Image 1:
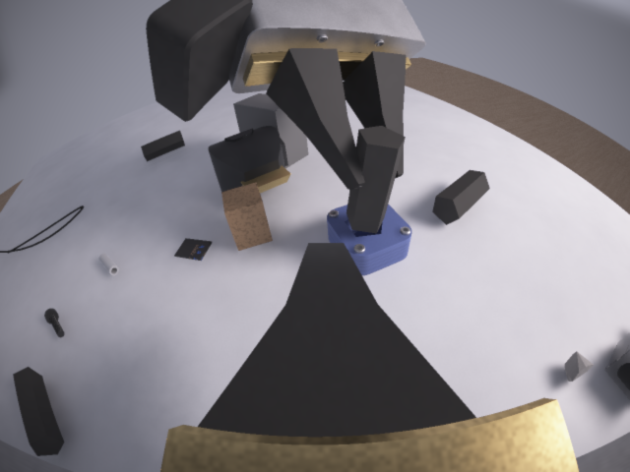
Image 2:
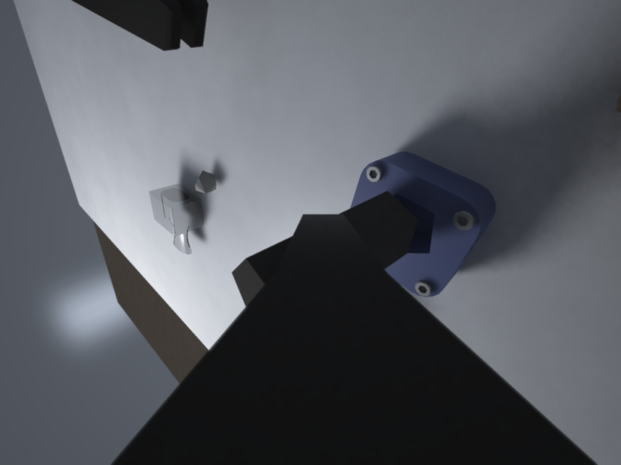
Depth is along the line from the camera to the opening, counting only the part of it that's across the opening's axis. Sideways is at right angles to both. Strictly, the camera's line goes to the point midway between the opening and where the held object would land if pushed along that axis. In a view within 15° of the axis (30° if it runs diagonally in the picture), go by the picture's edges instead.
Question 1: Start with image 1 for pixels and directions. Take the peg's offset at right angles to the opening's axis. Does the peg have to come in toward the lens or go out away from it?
out

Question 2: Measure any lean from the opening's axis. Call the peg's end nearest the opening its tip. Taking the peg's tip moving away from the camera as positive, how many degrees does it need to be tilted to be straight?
-2°

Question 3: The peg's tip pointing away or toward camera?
away

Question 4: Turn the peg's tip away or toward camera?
toward

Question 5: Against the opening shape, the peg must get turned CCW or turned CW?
CCW

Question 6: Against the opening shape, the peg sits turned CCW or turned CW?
CW

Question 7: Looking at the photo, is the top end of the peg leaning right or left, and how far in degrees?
Right, 8°

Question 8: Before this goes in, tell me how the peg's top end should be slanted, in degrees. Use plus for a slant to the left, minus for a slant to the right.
+8°

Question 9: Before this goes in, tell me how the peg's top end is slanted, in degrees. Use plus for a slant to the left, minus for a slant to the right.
-8°
